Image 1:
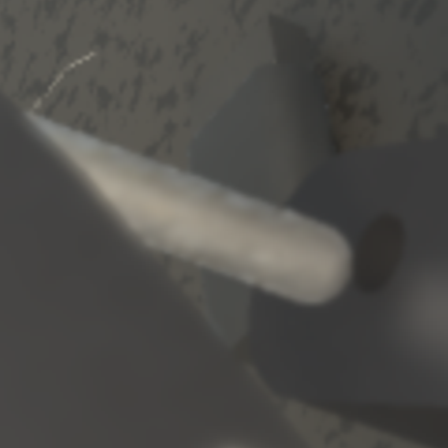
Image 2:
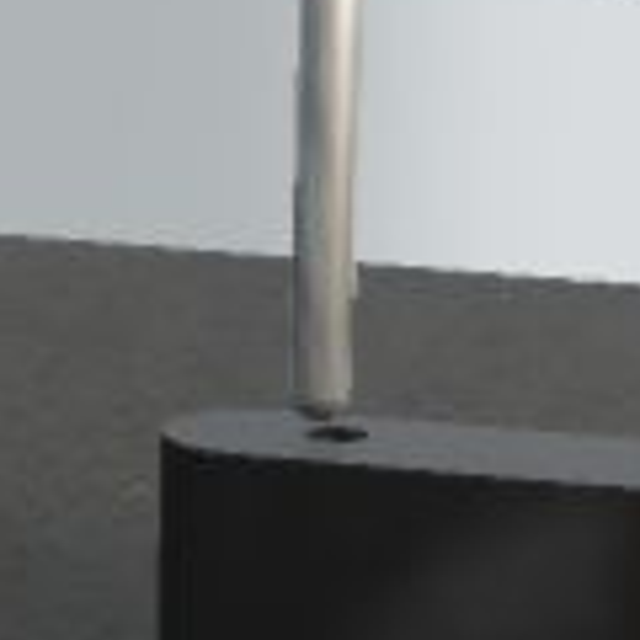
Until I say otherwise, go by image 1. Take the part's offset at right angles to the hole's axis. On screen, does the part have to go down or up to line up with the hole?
Up
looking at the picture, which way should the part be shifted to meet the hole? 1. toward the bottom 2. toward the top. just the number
2
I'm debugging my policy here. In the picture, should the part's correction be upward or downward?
Upward
